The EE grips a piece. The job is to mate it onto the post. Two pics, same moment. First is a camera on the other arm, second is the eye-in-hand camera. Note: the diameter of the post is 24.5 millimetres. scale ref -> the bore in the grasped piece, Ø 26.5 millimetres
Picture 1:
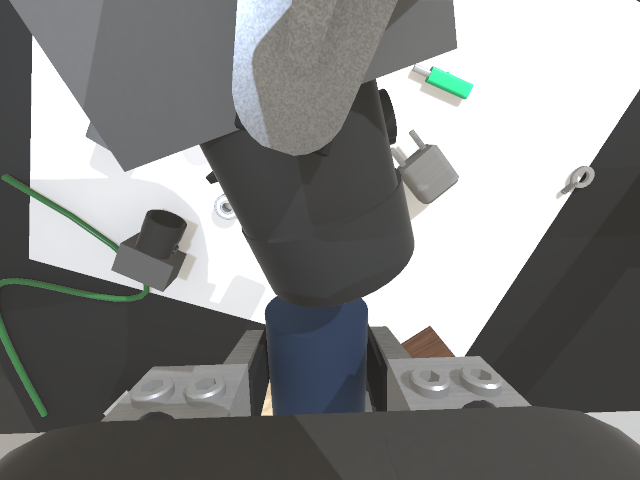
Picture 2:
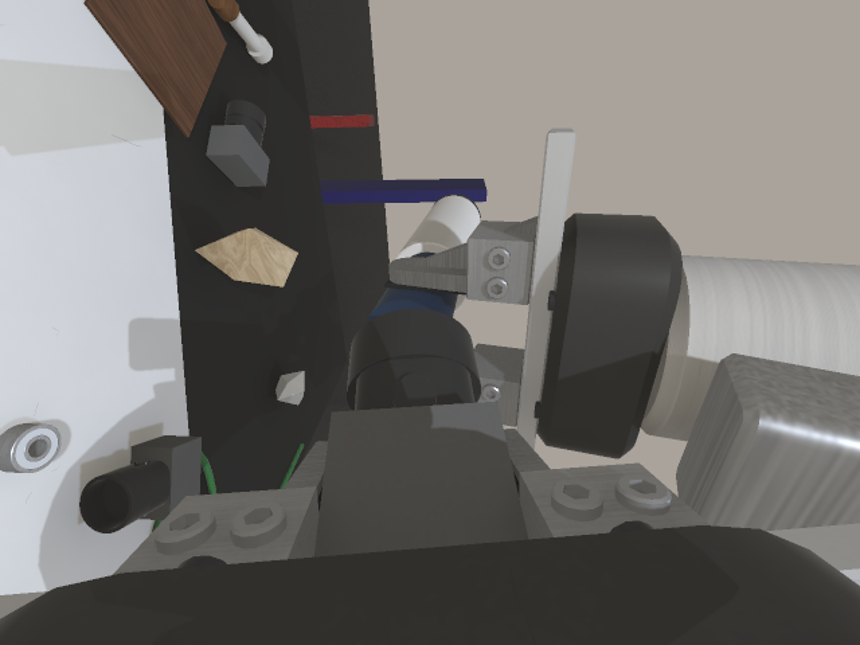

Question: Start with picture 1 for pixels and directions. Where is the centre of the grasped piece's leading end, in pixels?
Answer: (338, 254)
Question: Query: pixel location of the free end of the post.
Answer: (316, 307)
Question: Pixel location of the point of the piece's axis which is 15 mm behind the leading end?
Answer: (315, 189)
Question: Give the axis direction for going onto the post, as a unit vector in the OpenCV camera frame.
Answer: [0.02, 0.96, 0.27]
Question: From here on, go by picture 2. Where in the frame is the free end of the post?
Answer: (405, 337)
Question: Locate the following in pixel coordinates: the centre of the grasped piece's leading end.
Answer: (412, 351)
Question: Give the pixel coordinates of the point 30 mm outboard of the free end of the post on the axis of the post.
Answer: (377, 403)
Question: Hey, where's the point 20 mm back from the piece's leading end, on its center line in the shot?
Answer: (416, 422)
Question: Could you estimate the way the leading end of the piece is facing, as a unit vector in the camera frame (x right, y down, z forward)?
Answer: [-0.07, -0.71, 0.70]
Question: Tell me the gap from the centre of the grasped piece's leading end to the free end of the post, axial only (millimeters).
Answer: 15.0
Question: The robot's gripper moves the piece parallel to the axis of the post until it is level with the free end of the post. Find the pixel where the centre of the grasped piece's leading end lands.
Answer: (422, 323)
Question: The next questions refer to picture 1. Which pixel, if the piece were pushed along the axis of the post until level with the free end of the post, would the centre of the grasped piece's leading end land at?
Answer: (338, 318)
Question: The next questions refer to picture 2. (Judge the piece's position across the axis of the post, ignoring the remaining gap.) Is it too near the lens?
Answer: Yes
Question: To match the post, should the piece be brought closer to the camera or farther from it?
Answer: Farther
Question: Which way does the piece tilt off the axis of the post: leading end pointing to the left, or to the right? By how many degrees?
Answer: 18.0° left
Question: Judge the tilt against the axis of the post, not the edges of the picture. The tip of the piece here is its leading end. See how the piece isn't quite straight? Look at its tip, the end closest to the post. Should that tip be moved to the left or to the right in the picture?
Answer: Right
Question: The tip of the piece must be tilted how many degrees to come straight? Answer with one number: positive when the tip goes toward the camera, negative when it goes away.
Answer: -12.5°
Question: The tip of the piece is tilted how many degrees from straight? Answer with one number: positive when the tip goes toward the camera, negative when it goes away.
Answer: +12.5°
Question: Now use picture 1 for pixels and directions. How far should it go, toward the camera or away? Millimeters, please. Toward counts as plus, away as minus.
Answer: -5.1 mm
